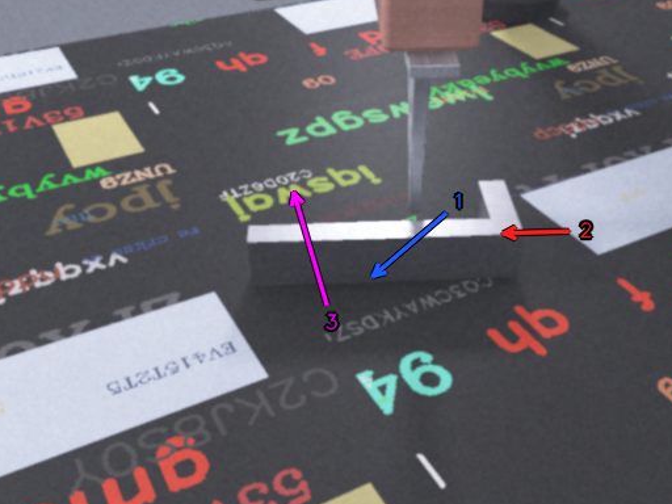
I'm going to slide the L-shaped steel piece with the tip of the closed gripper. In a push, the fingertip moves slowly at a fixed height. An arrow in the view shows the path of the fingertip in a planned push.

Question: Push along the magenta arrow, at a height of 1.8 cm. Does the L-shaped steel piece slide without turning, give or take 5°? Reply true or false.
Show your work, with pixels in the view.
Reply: The push goes from [326, 304] to [294, 193].
In the view, it goes mostly up.
The center of mass is at [409, 244]. Projected to the push's height, it's at [410, 239].
The push's line passes left of the center of mass.
Pushing up, left of the center of mass, turns it clockwise.
Answer: false
